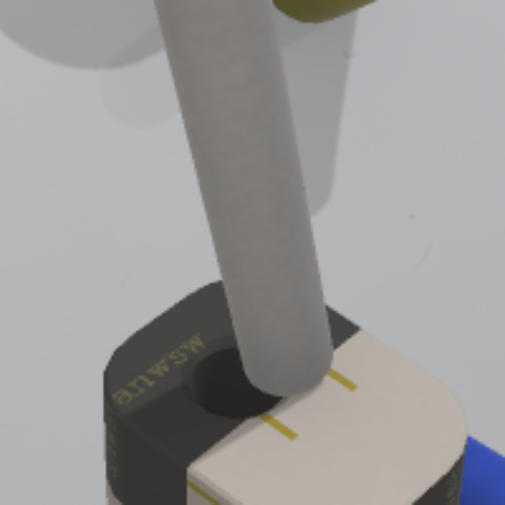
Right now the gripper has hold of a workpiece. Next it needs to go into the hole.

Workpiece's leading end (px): (288, 356)
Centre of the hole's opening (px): (239, 376)
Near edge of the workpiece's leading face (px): (288, 395)
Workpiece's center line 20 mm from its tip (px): (252, 185)
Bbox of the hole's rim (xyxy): [190, 341, 287, 412]
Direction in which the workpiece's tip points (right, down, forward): [-0.04, 0.64, 0.77]
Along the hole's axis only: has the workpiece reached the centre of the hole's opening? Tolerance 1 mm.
Yes
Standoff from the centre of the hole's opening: 0.9 mm
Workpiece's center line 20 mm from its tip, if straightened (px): (298, 132)
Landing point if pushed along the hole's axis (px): (287, 365)
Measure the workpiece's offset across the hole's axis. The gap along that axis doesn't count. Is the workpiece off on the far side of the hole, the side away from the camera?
Yes
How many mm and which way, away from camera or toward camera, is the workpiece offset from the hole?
1.0 mm away from the camera.
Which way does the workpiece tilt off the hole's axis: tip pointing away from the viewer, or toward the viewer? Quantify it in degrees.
12.3 degrees away
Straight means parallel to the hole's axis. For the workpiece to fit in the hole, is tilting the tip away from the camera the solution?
No
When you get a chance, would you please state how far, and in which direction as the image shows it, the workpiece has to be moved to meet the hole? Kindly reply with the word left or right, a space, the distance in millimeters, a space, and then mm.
left 3.2 mm
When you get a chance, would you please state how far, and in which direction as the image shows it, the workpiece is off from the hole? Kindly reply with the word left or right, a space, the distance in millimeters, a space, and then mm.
right 3.2 mm
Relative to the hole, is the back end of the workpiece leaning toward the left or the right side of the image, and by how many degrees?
Toward the left side, 7.7 degrees
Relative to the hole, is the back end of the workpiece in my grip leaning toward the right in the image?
No
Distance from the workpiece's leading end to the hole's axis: 3.3 mm
